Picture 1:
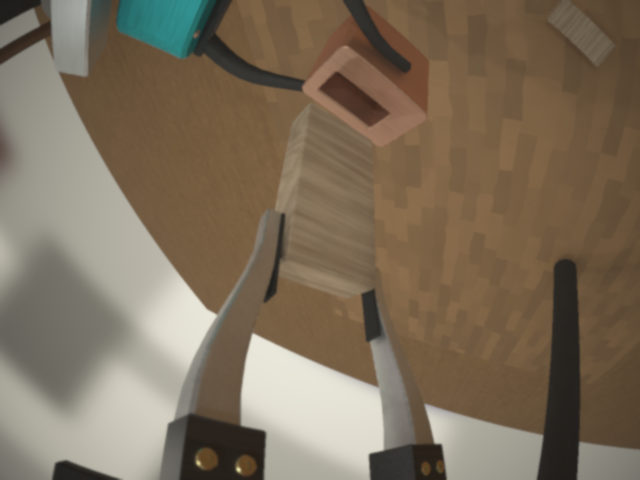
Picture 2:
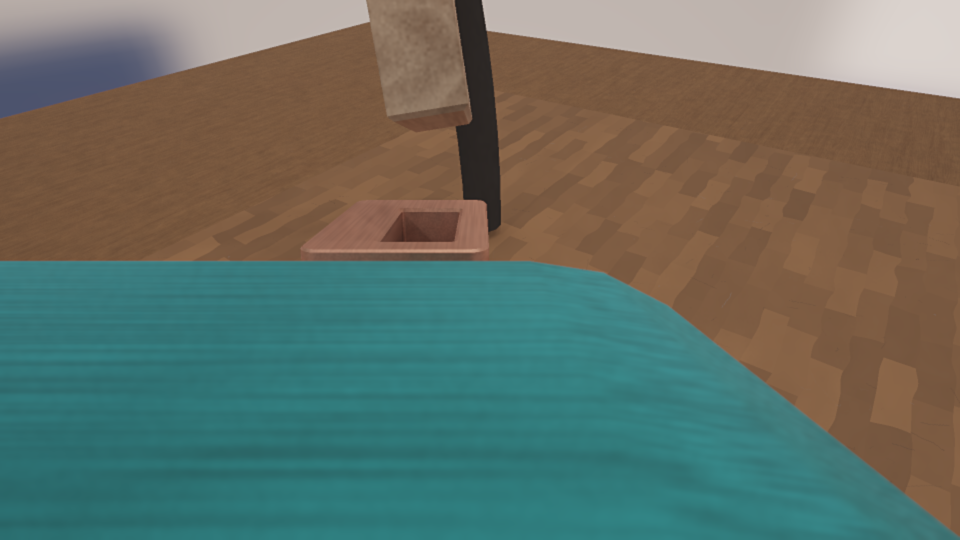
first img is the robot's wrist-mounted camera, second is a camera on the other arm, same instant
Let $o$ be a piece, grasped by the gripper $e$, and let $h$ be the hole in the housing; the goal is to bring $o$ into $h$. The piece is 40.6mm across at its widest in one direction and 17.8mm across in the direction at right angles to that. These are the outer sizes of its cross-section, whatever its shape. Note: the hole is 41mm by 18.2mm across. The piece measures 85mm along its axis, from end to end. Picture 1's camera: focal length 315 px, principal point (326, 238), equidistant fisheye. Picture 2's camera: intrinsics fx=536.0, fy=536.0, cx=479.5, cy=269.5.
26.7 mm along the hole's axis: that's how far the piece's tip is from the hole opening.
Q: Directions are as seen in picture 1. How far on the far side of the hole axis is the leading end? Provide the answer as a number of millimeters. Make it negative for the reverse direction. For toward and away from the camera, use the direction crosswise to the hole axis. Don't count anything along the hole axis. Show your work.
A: Picture 1: leading end at (332, 130), hole at (354, 101)
Picture 2: leading end at (436, 122), hole at (424, 222)
Let g be the gap along the axis, d the offset away from picture 1's camera, and s the offset to the right in picture 1
s ≈ -6.4 mm
In picture 1 it looks 18.1 mm out along the axis: 0.63 g + 0.78 d + 0.02 s = 18.1
In picture 2 it looks 25.0 mm out along the axis: 0.98 g + 0.07 d + 0.2 s = 25.0
Solving: g = 26.7 mm, d = 1.8 mm
=> 1.8
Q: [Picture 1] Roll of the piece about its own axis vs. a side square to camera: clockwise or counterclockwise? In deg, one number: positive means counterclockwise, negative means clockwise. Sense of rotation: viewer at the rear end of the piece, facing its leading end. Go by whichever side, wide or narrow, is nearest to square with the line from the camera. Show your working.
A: Across its leading end, its midline runs from (302, 112) to (360, 147)
Square to the camera, that would run from (297, 128) to (368, 133)
So it's rolled about 34° clockwise
=> -34
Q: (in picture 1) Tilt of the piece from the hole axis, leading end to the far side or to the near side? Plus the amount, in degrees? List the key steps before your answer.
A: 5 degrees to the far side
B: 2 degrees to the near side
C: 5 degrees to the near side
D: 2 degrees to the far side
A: If it were straight, the piece would be seen about 45° from end-on
It's seen about 40° from end-on
Its rear end leans 45 - 40 = 5° to the near side, so its leading end points to the far side
=> A
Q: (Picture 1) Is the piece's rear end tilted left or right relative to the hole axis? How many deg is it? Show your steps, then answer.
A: Leading end at (332, 130)
50 mm back along its center line: (327, 205)
If it were straight, that would be at (307, 206)
The difference has a component of 18.7 px right
At about 2.28 px/mm, that's 18.7 / 2.28 = 8.2 mm
Its rear end leans asin(8.2 / 50) = 9° that way, so its leading end points left
=> 9 degrees right
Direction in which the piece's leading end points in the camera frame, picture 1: [0.06, -0.86, 0.50]
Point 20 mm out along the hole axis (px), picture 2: (421, 148)
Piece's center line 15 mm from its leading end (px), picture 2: (426, 60)
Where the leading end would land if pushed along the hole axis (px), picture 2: (438, 226)
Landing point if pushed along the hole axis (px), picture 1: (343, 100)
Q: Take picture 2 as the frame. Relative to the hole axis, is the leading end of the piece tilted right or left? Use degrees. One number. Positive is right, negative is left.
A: 8
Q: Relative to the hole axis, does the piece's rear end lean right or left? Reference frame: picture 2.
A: Left
